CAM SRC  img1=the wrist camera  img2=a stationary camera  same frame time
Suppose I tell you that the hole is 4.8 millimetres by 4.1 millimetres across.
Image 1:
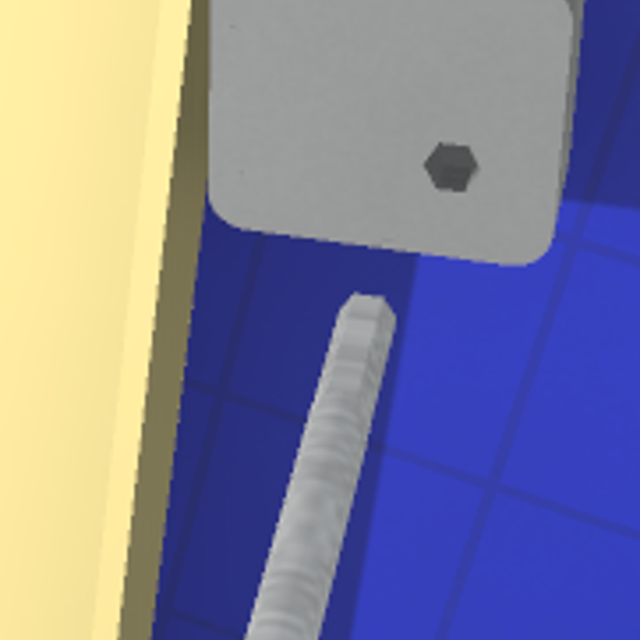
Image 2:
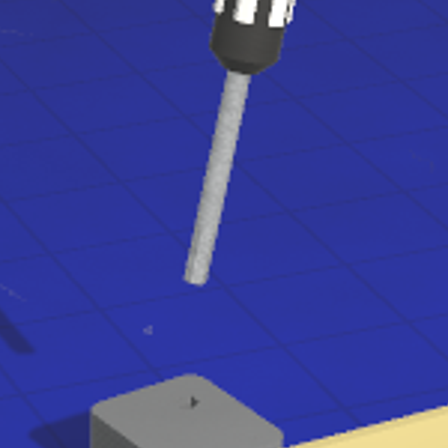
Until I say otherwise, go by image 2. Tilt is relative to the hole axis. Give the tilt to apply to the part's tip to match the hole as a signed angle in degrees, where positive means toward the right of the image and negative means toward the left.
+11°
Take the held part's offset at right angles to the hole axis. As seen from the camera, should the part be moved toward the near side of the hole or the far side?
far
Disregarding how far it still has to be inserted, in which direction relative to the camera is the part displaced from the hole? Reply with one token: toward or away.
toward
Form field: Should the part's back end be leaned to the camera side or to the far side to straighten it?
The back end should be leaned 9° to the camera side.
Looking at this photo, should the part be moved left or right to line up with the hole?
It should be moved left.
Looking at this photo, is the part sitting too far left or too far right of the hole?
It's sitting too far right.
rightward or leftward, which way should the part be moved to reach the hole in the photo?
leftward
